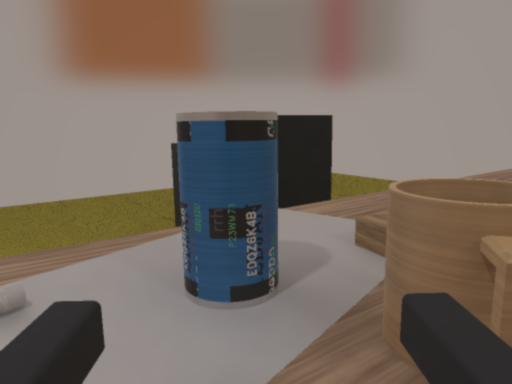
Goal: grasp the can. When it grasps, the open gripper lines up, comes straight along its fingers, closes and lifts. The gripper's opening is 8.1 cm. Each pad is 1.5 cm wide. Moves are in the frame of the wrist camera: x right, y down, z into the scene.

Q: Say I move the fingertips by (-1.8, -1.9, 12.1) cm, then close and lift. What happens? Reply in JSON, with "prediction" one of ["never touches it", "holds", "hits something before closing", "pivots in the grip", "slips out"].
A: {"prediction": "never touches it"}

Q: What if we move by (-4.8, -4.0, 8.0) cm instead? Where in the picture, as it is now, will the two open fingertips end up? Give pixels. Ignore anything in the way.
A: (70, 184) and (238, 181)

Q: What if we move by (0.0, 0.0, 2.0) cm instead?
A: (129, 304) and (378, 298)

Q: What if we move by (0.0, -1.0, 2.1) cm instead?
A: (129, 273) and (376, 268)

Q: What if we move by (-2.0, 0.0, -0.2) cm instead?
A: (26, 328) and (330, 321)

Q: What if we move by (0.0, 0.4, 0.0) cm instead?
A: (103, 342) and (399, 334)

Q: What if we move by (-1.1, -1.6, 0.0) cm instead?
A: (65, 266) and (361, 260)

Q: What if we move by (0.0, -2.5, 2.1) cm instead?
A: (129, 225) and (375, 220)

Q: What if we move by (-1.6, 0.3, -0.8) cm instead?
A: (27, 349) and (349, 341)
